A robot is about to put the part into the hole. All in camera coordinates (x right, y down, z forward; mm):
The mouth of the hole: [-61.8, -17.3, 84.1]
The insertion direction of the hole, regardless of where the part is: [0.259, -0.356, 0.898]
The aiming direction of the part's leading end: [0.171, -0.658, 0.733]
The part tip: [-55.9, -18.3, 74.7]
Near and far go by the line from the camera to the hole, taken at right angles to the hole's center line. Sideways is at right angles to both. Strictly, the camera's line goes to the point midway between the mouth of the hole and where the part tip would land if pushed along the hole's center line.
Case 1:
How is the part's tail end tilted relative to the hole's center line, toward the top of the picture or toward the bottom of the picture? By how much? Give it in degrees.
down, 20.4°
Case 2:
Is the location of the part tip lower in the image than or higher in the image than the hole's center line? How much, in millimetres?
higher, 3.1 mm
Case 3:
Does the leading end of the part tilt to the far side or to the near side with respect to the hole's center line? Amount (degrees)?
far side, 1.2°
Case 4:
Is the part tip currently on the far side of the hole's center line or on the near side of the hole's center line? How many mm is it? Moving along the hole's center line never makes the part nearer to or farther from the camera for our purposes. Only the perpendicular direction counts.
near side, 8.5 mm
